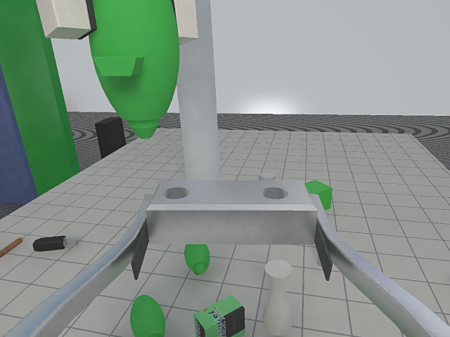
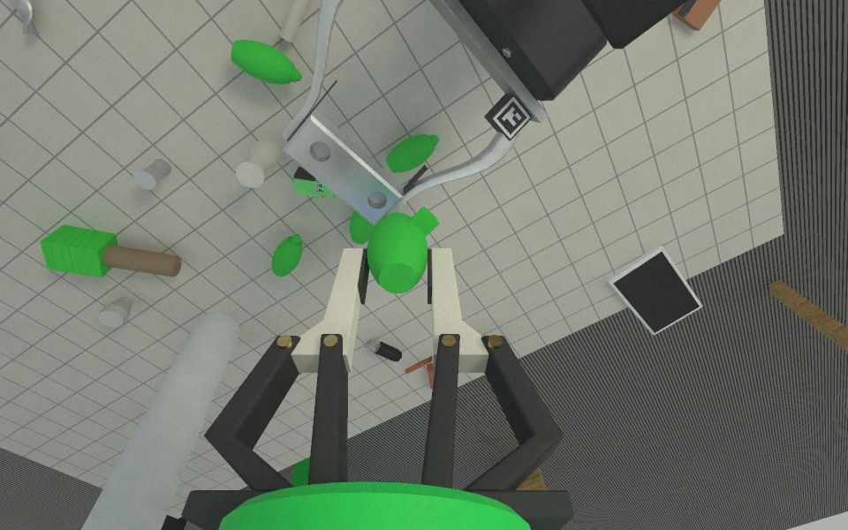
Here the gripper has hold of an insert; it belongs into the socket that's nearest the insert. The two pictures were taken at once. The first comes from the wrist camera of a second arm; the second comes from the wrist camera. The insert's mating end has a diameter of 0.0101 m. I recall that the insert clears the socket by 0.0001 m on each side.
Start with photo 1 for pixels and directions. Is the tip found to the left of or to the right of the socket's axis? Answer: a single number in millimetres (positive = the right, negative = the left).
-9.1
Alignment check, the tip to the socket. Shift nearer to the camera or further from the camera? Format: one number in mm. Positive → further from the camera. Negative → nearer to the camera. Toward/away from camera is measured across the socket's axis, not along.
5.8
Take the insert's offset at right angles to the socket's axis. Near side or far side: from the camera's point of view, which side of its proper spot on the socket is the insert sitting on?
Near side
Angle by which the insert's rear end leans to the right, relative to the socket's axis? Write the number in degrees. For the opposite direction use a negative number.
0
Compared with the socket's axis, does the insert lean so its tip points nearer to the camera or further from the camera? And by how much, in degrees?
0°
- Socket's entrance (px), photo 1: (176, 192)
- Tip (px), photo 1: (145, 137)
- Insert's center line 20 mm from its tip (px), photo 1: (139, 75)
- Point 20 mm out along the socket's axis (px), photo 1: (172, 143)
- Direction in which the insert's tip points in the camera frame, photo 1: [0.01, 0.93, 0.37]
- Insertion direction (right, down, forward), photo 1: [0.01, 0.93, 0.37]
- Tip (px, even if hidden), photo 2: (397, 219)
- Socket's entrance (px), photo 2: (377, 200)
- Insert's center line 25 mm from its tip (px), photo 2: (397, 245)
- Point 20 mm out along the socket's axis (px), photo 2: (375, 216)
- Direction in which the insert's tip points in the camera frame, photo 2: [-0.06, -0.54, 0.84]
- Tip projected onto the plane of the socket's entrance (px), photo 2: (397, 199)
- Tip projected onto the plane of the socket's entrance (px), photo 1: (152, 202)
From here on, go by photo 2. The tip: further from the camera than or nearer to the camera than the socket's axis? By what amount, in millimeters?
Nearer, 1.1 mm
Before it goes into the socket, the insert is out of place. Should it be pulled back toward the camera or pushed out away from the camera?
Pushed out
